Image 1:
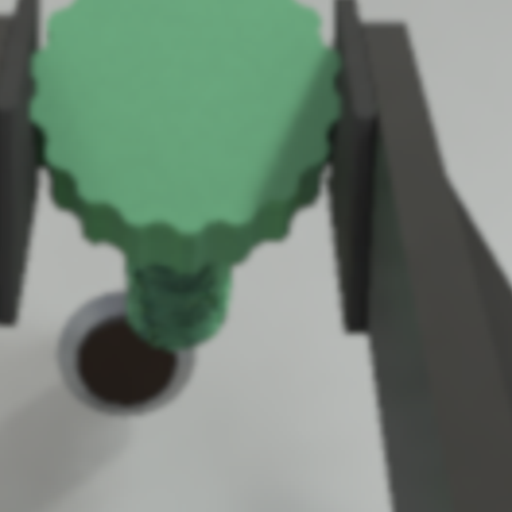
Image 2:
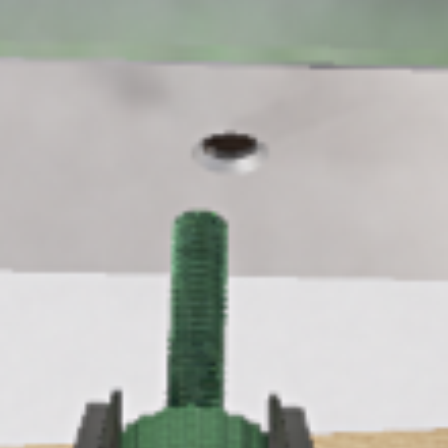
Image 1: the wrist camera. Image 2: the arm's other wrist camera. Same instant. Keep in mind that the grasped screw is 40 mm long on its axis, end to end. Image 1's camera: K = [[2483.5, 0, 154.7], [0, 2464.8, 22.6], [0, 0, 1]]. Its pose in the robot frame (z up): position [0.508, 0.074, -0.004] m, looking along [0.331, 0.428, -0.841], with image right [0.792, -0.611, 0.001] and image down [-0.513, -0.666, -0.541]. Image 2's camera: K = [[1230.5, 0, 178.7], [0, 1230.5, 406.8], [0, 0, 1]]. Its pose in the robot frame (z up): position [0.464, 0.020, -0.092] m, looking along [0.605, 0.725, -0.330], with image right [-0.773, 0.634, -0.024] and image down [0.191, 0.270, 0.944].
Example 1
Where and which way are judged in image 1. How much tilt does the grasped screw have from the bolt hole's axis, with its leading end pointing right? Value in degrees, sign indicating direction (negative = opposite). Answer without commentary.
0

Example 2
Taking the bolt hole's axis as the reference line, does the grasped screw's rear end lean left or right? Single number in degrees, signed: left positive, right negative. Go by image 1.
0
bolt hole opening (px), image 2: [230, 154]
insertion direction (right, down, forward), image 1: [0.00, 0.54, 0.84]
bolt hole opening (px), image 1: [126, 352]
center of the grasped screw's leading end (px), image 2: [200, 224]
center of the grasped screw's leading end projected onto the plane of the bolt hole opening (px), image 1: [176, 370]

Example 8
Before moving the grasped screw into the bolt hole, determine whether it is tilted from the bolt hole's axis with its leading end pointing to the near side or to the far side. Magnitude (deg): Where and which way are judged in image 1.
7 degrees to the far side

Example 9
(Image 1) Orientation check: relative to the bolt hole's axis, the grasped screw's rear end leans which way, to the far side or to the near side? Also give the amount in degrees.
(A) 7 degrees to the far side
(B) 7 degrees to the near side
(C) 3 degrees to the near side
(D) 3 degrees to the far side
B
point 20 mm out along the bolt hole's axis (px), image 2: [228, 280]
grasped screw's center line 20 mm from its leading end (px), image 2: [196, 350]
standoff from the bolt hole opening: 12.2 mm
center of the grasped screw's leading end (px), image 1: [178, 302]
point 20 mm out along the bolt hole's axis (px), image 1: [123, 236]

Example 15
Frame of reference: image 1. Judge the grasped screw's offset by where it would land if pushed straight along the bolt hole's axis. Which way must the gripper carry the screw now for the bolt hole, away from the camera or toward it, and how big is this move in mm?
Away from the camera, 1.6 mm.
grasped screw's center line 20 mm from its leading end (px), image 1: [181, 206]
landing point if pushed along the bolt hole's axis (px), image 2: [201, 148]

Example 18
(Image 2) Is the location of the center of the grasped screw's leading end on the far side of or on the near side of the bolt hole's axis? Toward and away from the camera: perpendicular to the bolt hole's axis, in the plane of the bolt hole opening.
near side

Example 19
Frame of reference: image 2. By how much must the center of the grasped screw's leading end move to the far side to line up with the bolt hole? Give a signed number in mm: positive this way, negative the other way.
1.5
